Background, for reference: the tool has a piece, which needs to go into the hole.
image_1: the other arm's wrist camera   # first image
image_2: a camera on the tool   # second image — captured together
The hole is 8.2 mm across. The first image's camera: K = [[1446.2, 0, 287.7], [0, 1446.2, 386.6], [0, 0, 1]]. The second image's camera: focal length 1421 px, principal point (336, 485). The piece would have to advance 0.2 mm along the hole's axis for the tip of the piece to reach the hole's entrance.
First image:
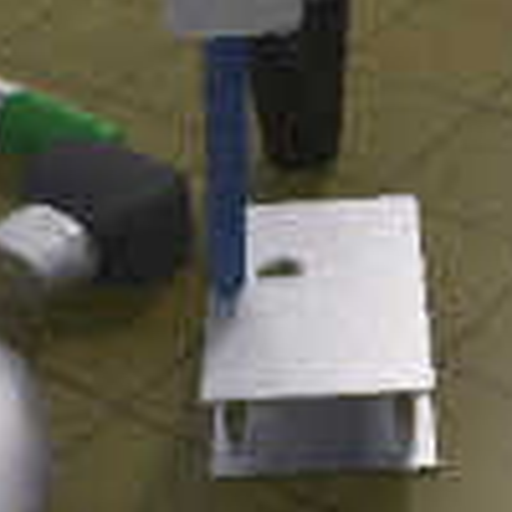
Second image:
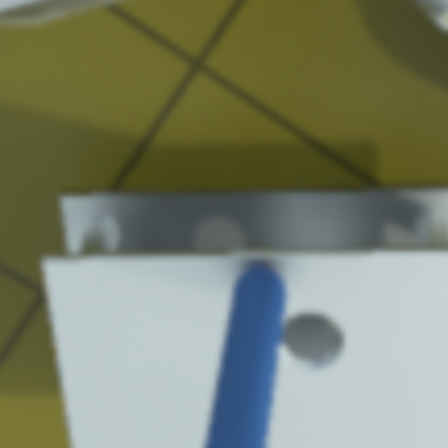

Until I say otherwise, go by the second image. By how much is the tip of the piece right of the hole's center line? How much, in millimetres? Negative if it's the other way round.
-7.1
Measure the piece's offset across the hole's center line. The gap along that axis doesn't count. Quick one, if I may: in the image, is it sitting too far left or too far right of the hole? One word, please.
left
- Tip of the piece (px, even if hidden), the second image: (262, 278)
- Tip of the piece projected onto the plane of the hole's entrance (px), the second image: (262, 278)
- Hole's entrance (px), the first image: (280, 271)
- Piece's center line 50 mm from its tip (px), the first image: (225, 66)
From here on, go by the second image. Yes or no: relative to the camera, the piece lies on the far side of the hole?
No
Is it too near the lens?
Yes
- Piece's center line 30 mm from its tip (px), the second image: (239, 422)
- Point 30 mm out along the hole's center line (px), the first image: (267, 138)
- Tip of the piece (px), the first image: (226, 293)
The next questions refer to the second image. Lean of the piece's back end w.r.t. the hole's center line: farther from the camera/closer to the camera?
Farther
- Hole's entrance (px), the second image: (310, 341)
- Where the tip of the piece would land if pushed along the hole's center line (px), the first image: (226, 294)
